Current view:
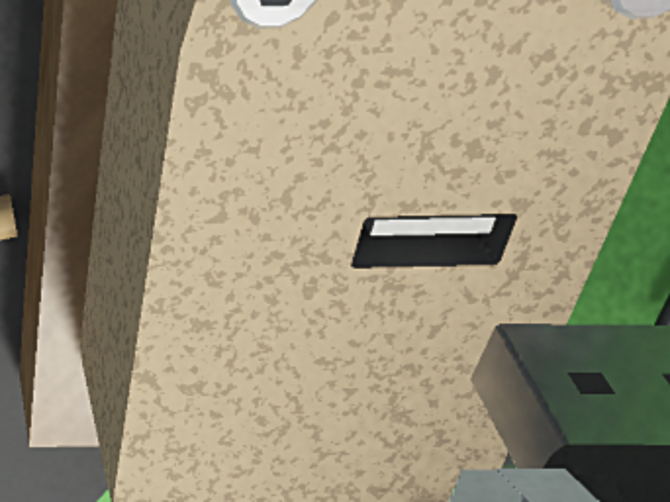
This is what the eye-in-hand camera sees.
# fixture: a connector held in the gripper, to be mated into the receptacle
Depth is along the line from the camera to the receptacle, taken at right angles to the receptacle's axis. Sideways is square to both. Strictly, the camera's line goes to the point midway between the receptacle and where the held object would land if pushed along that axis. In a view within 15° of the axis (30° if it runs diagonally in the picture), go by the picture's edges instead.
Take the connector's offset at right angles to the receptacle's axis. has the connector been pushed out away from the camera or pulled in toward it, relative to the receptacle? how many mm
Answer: pulled in toward the camera, 7 mm
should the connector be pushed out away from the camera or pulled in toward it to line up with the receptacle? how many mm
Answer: pushed out away from the camera, 7 mm
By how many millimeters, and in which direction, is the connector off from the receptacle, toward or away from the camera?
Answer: 7 mm toward the camera
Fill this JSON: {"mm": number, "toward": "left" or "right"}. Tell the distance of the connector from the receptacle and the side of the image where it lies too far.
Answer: {"mm": 3, "toward": "right"}
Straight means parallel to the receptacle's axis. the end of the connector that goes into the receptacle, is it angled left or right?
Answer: right
